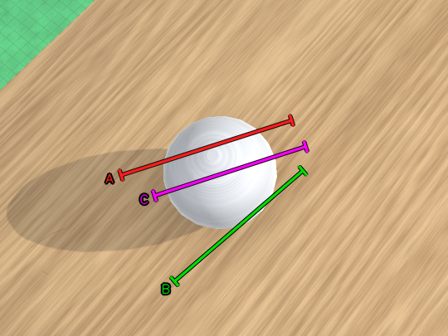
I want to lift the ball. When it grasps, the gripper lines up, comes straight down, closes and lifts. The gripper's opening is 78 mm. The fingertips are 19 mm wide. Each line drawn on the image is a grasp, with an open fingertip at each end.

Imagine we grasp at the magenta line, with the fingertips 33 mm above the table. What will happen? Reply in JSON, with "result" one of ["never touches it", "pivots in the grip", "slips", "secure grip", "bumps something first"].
{"result": "secure grip"}
